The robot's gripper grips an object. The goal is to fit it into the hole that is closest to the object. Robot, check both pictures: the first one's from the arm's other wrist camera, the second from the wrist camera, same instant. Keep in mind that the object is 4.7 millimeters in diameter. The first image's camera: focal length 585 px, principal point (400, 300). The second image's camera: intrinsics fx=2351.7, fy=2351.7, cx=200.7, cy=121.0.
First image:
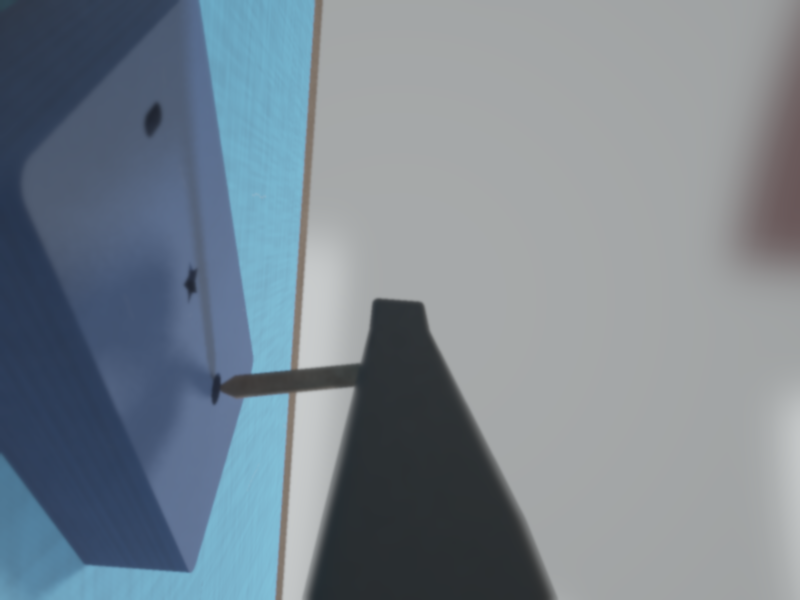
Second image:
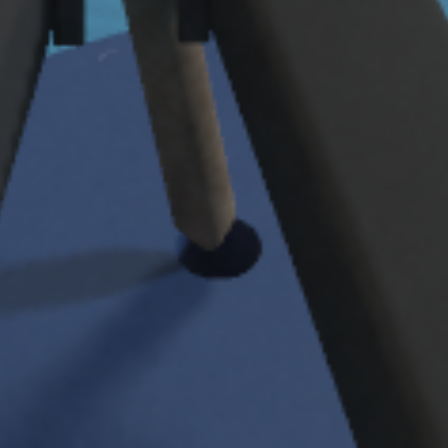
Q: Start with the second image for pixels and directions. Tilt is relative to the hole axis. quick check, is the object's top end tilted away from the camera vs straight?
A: yes

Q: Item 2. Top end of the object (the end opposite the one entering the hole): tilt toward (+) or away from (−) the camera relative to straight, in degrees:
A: -4°
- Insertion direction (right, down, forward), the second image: [0.00, 0.71, 0.70]
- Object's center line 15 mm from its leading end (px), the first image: (296, 380)
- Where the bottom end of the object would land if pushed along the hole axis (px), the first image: (215, 387)
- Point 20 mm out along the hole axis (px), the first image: (315, 396)
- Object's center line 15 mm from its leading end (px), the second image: (176, 88)
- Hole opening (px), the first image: (216, 388)
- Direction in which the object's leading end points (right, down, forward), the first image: [-0.99, 0.09, -0.04]
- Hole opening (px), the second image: (218, 247)
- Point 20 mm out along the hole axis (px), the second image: (220, 51)

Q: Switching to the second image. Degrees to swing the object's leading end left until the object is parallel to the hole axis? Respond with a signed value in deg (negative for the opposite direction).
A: 9

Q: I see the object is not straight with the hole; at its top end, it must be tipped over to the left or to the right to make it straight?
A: It must be tipped to the right.
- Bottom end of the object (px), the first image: (221, 388)
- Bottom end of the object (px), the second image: (210, 242)
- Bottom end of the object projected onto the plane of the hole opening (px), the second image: (210, 254)

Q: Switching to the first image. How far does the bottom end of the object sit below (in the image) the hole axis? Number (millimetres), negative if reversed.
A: -0.2
